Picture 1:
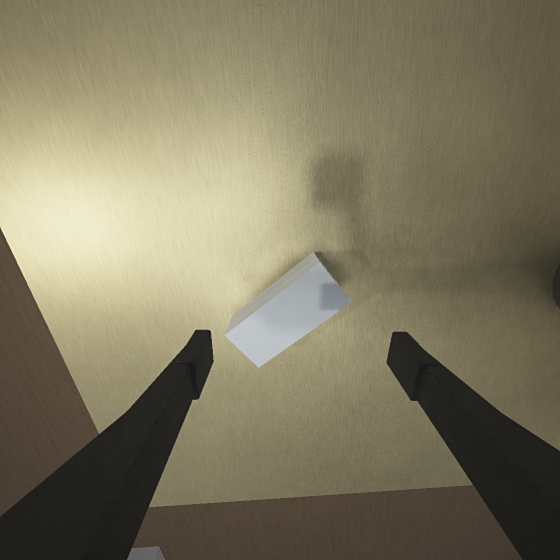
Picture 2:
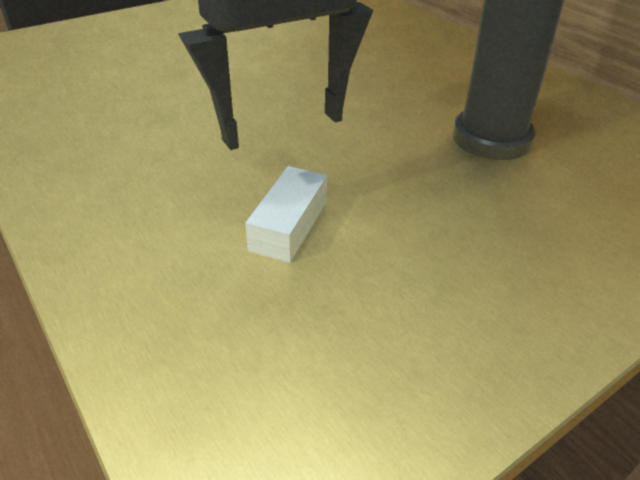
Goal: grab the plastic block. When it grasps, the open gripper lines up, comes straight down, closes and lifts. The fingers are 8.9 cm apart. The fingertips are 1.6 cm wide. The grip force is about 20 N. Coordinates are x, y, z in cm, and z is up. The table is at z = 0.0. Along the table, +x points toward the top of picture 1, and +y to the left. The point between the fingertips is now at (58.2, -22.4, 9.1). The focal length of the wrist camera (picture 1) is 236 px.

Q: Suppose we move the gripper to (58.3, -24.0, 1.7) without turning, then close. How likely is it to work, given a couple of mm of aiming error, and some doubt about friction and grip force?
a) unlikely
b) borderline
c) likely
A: b

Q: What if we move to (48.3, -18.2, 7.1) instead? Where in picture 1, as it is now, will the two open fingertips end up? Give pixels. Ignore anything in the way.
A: (175, 447) and (298, 447)

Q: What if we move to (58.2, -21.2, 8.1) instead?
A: (197, 334) and (359, 335)

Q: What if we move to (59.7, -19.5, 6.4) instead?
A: (173, 297) and (323, 298)
